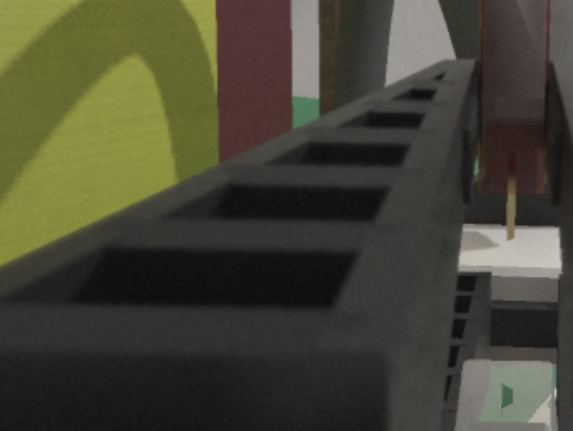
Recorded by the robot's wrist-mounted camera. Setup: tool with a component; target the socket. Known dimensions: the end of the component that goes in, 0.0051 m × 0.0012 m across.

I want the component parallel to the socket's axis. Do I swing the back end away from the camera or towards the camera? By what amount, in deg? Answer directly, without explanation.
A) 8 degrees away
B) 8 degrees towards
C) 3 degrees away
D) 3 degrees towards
A

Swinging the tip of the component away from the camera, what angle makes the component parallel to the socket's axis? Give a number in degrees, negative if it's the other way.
-8

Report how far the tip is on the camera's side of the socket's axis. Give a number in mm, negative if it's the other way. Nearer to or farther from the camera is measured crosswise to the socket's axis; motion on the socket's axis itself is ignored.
0.0

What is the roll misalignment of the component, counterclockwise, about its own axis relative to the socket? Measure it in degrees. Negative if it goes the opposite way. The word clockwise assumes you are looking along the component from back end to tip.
0

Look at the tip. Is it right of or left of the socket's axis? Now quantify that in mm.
0.0 mm
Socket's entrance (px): (507, 395)
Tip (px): (510, 233)
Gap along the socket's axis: 27.0 mm
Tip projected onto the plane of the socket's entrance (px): (507, 395)
